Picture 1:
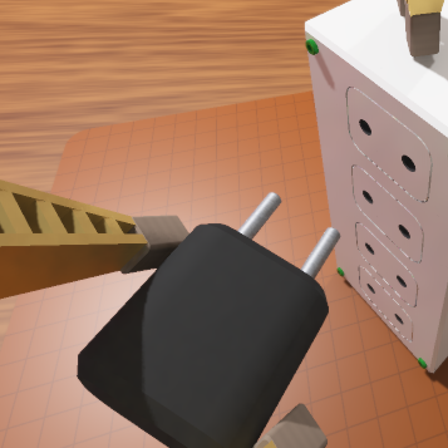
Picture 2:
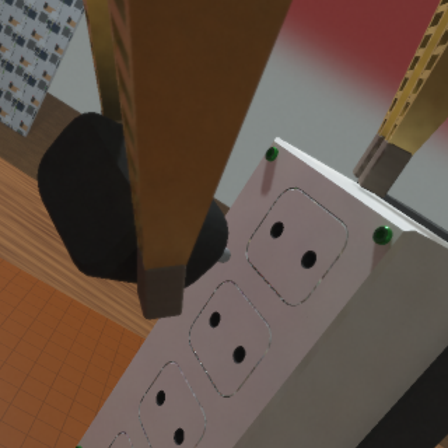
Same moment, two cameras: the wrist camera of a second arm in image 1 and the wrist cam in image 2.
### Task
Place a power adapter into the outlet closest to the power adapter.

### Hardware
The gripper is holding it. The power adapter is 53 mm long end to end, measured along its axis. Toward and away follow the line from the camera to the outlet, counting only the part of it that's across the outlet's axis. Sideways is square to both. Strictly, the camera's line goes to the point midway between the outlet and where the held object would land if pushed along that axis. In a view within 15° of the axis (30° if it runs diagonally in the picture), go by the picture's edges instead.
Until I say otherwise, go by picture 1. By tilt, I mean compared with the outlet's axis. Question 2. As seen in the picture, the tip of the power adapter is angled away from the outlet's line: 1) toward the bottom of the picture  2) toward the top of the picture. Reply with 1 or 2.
2
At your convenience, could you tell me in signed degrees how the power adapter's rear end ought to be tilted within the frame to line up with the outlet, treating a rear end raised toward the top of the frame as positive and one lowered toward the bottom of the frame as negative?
+17°
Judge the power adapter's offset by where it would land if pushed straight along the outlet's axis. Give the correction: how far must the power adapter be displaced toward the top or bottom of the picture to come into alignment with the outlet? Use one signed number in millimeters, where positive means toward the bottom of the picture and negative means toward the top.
-2 mm
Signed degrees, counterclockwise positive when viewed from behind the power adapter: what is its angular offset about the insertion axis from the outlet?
-14
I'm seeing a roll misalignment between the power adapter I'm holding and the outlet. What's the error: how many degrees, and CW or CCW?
14° CW
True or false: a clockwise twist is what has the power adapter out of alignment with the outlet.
True
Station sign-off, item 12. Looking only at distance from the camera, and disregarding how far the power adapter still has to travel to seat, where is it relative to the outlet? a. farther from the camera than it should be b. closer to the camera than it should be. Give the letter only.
a
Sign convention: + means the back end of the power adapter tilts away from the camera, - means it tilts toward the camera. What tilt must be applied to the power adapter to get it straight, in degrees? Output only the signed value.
+14
